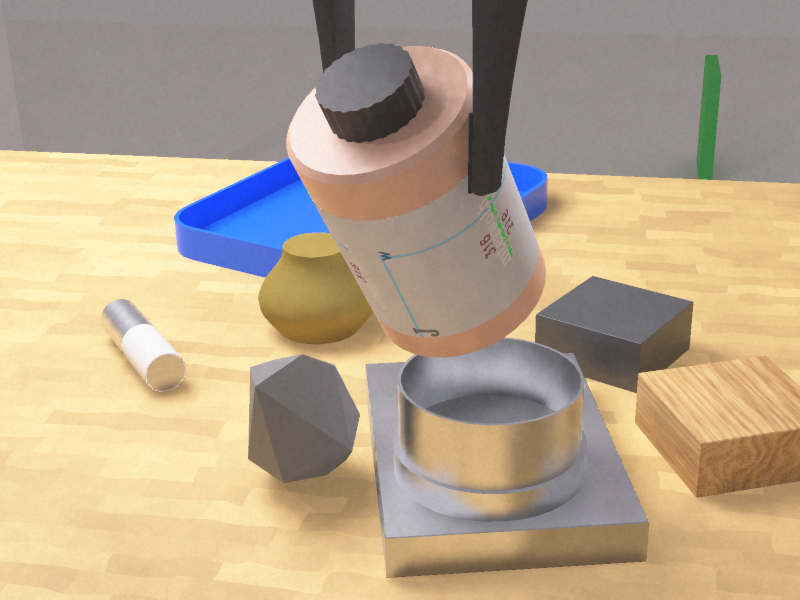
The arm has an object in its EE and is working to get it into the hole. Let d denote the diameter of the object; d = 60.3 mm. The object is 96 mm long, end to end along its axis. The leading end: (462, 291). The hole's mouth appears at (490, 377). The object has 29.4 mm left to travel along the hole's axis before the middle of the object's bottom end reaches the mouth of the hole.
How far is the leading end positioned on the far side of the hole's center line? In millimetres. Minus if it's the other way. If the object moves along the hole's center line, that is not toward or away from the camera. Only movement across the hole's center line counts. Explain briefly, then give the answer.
Leading end at (462, 291), hole at (490, 377)
Gap along the axis ≈ 29.4 mm
Pushed straight in, it lands at (462, 367)
Its miss has a component of 10.1 px further from the camera
Scale that way ≈ 1.35 px/mm
Offset = 10.1 / 1.35 = 7.5 mm
So: 7.5
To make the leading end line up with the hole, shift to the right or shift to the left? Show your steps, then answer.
Leading end at (462, 291), hole at (490, 377)
Gap along the axis ≈ 29.4 mm
Pushed straight in, it lands at (462, 367)
Its miss has a component of 28.5 px to the left
Scale that way ≈ 2.86 px/mm
Offset = 28.5 / 2.86 = 10.0 mm
So: Right
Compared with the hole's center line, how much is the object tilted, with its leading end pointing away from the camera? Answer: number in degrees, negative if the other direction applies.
23
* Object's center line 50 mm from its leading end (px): (414, 189)
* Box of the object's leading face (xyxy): [385, 231, 541, 356]
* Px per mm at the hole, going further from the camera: 1.4
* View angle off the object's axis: 46°
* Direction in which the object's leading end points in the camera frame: [0.33, 0.64, 0.69]
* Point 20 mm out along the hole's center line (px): (491, 326)
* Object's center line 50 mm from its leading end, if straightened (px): (462, 152)
